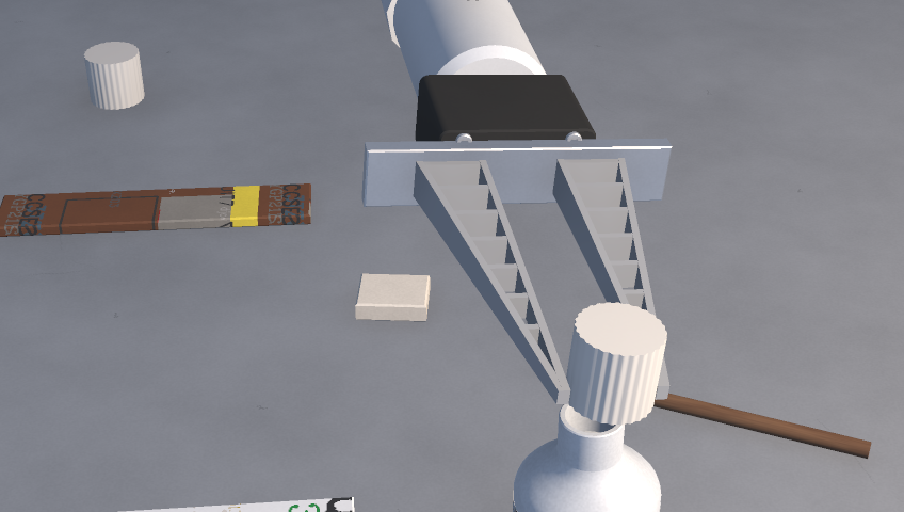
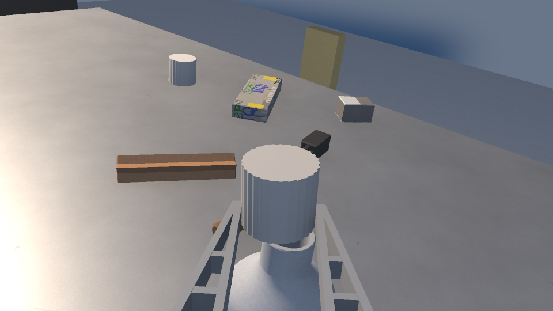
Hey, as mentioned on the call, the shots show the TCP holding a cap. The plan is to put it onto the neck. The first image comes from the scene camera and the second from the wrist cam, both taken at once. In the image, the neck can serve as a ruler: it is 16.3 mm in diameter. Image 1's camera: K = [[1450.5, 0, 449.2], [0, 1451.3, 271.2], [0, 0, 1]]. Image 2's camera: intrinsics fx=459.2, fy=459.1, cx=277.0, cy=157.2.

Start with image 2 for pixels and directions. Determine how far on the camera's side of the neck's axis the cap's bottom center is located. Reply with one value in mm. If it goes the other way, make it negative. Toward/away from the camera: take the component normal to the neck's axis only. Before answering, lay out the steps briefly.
Image 2: bottom at [278, 221], neck at [289, 234]
Image 1: bottom at [608, 396], neck at [592, 415]
Let g be the gap along the axis, d the offset away from image 2's camera, and s the offset to the right in image 2
s ≈ -4.1 mm
In image 2 it looks 3.2 mm out along the axis: 0.8 g + 0.61 d + 0.01 s = 3.2
In image 1 it looks 4.9 mm out along the axis: 0.78 g - 0.61 d - 0.14 s = 4.9
Solving: g = 4.8 mm, d = -1.0 mm
So: 1.0

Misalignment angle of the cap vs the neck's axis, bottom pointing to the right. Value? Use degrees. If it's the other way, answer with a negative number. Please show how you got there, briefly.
Bottom at [278, 221]
20 mm back along its center line: [280, 162]
If it were straight, that would be at [286, 163]
The difference has a component of 6.0 px to the left
At about 3.57 px/mm, that's 6.0 / 3.57 = 1.7 mm
Its rear end leans asin(1.7 / 20) = 5° that way, so its bottom points to the right
So: 5
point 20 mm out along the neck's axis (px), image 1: [596, 350]
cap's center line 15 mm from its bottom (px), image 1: [617, 347]
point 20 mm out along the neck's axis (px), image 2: [298, 178]
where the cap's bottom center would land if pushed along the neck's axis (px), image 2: [276, 234]
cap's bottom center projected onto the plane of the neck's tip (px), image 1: [607, 411]
